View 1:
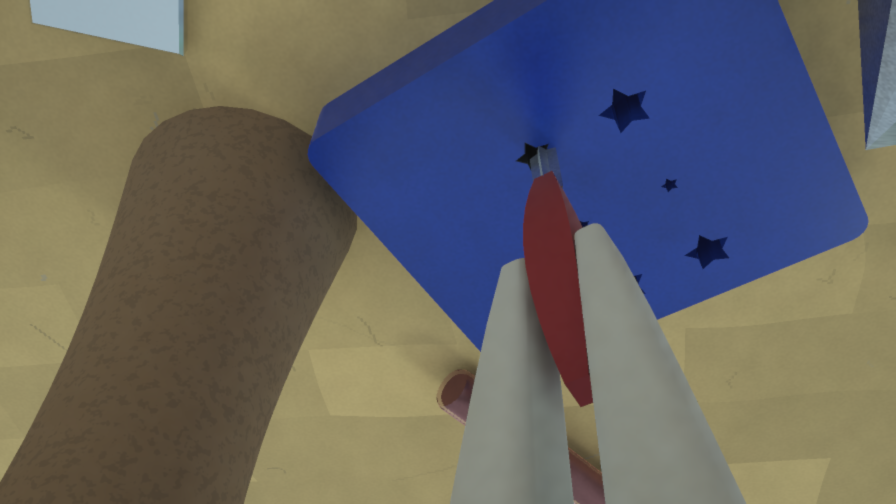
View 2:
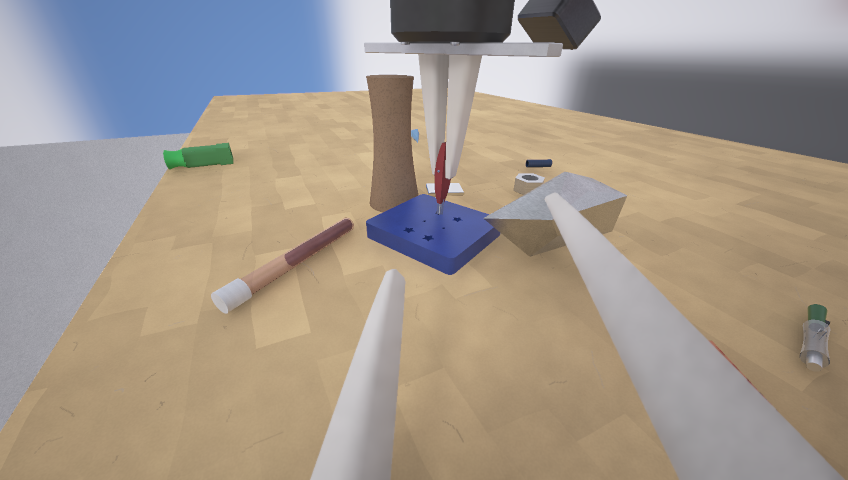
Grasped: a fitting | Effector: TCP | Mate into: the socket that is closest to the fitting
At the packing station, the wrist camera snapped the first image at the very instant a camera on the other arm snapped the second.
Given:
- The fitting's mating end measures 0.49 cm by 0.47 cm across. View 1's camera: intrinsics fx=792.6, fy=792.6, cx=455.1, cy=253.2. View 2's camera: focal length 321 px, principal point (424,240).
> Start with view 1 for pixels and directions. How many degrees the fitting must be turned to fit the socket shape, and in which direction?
4° counterclockwise

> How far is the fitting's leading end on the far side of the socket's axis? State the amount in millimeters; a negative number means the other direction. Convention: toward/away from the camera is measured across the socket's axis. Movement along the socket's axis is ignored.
0

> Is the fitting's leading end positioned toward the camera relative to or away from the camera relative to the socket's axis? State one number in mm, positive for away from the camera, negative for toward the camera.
0

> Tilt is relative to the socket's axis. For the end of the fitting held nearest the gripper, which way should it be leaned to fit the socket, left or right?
left

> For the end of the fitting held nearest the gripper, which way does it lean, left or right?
right

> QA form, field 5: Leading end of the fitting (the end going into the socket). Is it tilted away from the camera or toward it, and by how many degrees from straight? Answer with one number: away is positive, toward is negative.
2°

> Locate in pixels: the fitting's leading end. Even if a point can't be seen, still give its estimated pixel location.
(544,156)

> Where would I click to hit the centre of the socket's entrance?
(534,156)

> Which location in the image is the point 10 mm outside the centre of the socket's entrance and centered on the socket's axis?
(537,190)

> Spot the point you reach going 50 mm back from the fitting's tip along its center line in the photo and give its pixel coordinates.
(580,368)

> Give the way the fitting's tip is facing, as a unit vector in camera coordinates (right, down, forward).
[0.00, -0.61, 0.79]

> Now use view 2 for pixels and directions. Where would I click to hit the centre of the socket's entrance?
(438,213)

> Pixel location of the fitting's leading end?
(439,213)

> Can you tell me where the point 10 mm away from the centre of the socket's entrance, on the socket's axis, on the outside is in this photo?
(439,201)

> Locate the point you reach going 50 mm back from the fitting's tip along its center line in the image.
(445,148)

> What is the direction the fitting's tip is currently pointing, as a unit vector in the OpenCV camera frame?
[-0.05, 0.85, 0.53]

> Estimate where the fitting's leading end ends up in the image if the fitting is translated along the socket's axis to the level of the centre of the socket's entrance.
(439,213)

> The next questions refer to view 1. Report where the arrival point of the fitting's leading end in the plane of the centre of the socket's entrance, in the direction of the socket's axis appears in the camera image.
(544,155)

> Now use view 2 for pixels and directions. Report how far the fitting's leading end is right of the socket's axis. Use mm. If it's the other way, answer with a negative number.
1

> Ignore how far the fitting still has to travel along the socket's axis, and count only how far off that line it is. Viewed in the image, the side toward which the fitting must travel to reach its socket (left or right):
Left

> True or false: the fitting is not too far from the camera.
True

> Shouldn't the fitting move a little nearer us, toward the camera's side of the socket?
No

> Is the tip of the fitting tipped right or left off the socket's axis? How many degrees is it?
Left, 2 degrees

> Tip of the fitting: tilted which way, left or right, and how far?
2° to the left
